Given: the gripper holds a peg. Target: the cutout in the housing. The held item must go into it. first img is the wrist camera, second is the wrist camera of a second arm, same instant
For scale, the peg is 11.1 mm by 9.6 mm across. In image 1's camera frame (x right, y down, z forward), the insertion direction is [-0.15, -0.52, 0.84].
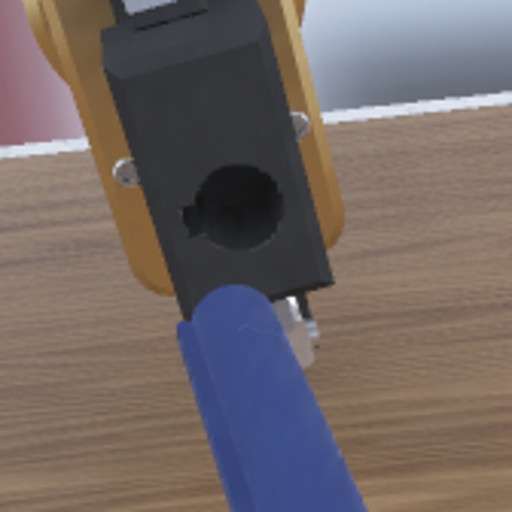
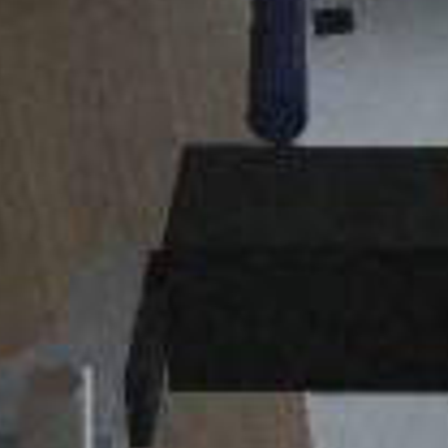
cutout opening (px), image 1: (239, 208)
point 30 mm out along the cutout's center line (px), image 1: (262, 291)
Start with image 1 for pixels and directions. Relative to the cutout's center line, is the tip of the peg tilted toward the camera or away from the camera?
toward
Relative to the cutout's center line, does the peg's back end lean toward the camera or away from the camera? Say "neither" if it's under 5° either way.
neither
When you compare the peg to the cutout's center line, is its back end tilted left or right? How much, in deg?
right, 4°
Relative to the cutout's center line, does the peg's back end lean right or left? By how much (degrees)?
right, 4°
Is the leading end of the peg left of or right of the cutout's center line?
left
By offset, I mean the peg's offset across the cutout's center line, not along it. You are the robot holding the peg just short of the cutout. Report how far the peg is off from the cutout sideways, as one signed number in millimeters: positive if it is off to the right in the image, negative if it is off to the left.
-4.0 mm
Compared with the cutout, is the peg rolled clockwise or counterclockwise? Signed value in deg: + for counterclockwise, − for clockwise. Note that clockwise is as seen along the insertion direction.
-11
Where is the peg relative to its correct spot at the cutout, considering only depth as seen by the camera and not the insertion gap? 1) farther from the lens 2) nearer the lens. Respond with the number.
1
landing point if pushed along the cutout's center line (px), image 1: (214, 241)
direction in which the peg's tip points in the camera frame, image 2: [0.04, 0.46, -0.89]
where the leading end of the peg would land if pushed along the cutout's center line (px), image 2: (269, 227)
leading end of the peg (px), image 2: (277, 119)
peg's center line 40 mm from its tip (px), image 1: (300, 493)
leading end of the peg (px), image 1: (233, 324)
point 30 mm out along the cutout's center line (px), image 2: (298, 92)
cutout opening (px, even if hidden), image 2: (293, 201)
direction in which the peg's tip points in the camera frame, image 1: [-0.22, -0.53, 0.82]
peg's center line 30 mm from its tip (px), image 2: (278, 26)
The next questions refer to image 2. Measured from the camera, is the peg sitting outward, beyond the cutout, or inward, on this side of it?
Outward
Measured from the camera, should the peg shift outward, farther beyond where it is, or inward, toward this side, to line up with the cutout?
Inward
